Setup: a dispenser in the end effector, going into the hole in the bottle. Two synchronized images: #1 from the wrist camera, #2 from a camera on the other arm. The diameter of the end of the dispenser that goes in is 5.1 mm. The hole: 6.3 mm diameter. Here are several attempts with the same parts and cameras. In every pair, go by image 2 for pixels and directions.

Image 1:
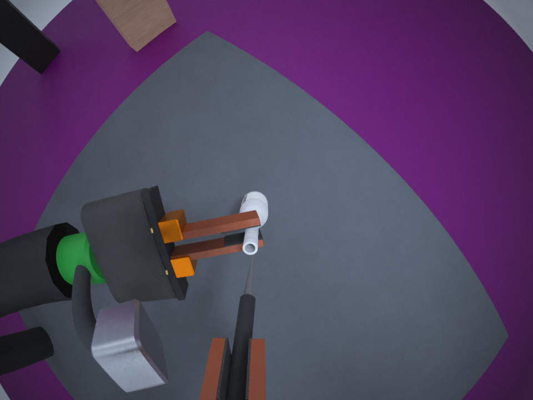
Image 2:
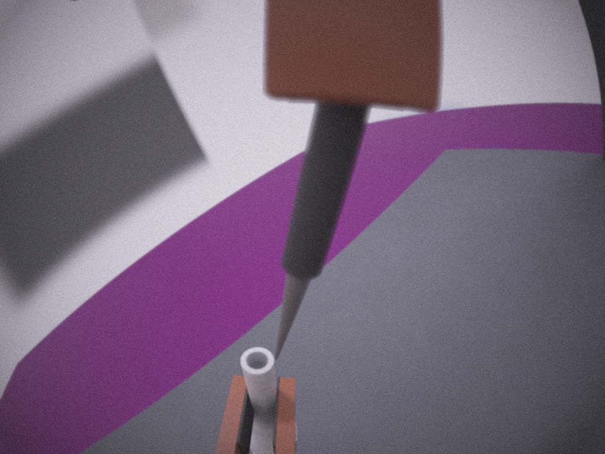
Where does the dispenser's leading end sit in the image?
(275, 358)

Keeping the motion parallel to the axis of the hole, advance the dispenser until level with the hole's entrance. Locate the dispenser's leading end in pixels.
(275, 358)

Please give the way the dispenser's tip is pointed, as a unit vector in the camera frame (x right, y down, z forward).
[-0.20, 0.84, 0.51]

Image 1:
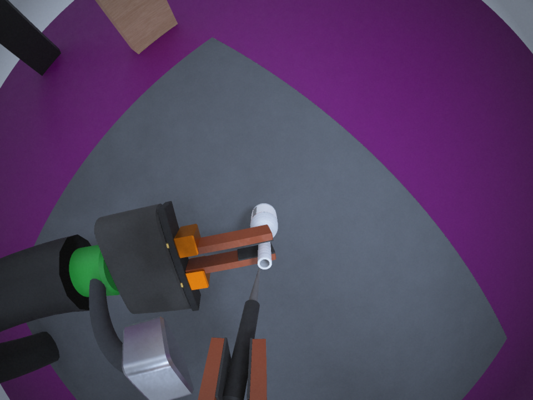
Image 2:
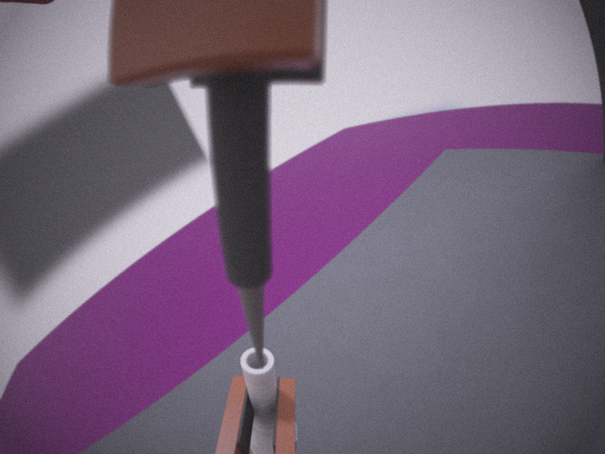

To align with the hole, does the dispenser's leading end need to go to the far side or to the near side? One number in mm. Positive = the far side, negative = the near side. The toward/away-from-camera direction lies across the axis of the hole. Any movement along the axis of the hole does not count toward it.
4

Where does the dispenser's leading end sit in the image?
(261, 367)

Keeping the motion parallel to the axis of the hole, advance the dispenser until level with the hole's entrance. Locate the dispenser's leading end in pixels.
(262, 371)

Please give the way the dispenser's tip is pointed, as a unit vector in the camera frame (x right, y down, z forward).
[-0.03, 0.84, 0.54]

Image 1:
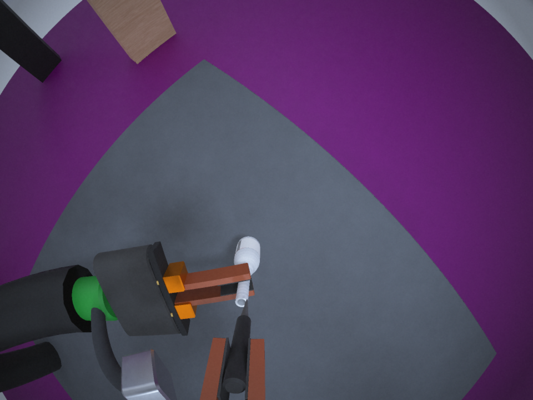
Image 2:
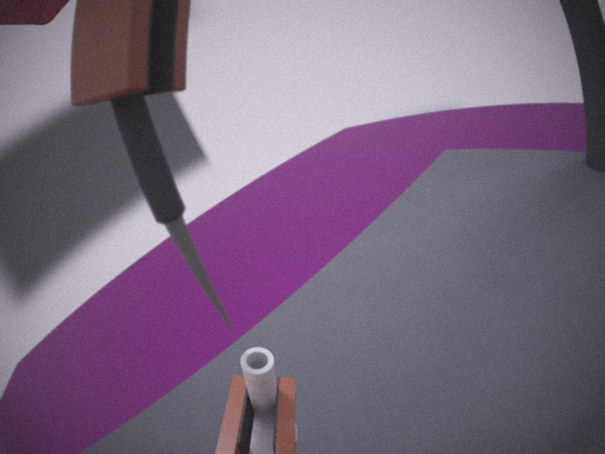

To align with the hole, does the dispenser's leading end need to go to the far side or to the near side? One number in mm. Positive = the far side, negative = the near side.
-8

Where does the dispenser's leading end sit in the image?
(230, 326)

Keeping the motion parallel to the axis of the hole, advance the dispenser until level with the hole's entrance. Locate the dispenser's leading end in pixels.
(234, 342)

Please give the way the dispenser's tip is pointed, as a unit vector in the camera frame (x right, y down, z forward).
[0.30, 0.88, 0.37]

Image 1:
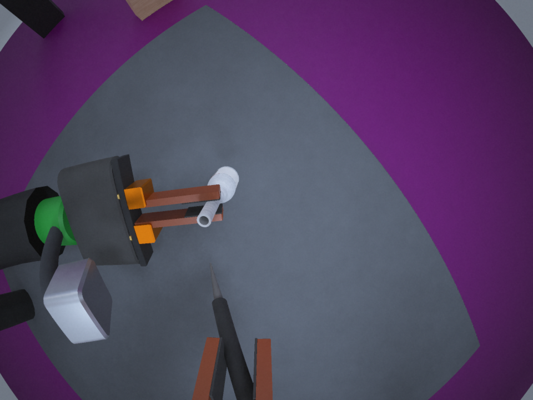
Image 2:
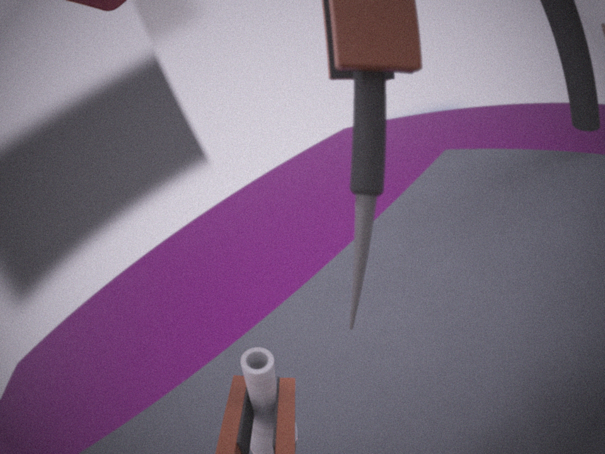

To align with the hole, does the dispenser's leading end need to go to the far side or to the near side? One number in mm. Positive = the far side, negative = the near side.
-4

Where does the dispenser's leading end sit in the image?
(351, 328)

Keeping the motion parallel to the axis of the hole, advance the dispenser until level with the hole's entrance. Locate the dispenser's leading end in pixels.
(344, 354)

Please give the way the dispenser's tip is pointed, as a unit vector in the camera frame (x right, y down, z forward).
[-0.06, 0.99, 0.14]
